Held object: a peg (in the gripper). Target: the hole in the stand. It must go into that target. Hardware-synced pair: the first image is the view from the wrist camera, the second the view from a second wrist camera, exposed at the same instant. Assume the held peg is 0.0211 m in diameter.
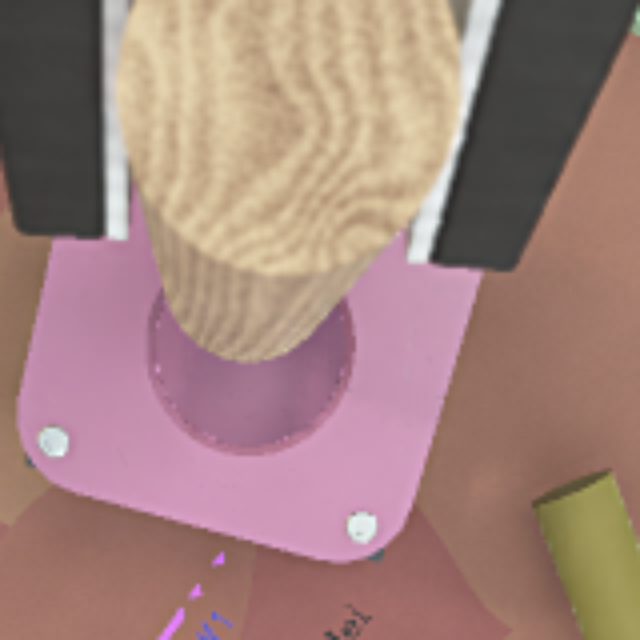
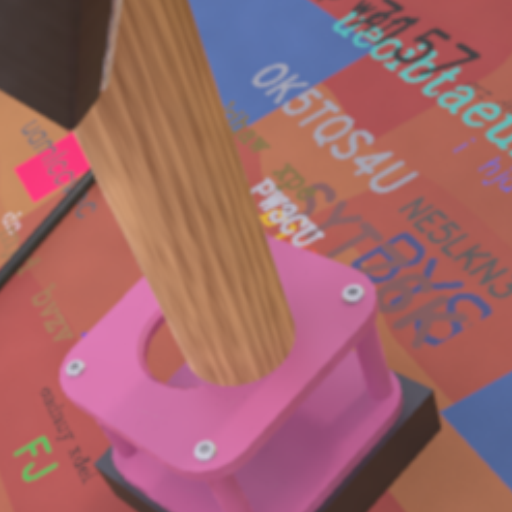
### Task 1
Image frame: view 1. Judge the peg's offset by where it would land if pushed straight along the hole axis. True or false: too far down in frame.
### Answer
False
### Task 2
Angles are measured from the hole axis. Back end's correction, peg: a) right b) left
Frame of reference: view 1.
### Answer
b
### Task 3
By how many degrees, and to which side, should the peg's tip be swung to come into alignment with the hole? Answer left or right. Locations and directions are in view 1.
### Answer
2 degrees, right
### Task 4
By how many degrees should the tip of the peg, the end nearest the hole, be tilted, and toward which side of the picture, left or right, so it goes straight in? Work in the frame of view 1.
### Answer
2° to the right
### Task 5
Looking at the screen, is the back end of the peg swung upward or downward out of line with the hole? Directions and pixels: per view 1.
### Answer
upward
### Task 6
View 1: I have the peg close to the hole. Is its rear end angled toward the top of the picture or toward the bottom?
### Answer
Top
